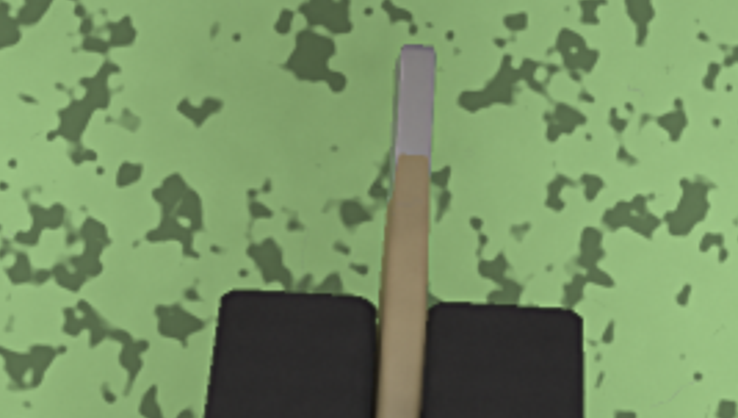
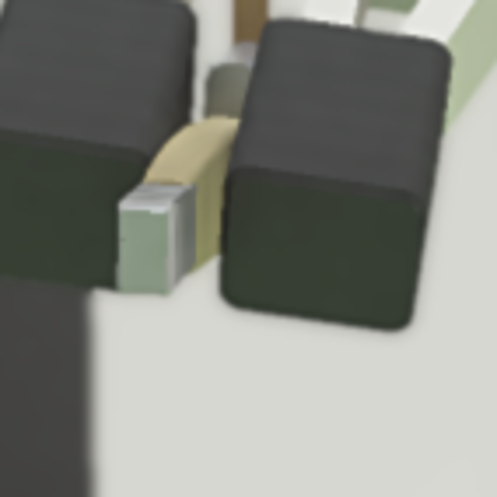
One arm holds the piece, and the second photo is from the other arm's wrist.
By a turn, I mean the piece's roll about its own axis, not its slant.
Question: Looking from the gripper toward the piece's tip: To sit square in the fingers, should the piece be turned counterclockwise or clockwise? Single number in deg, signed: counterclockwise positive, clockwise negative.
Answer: 6
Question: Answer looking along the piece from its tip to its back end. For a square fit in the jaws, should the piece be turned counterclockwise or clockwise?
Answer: clockwise
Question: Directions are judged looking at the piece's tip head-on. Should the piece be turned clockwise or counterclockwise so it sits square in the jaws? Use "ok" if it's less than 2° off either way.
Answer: clockwise
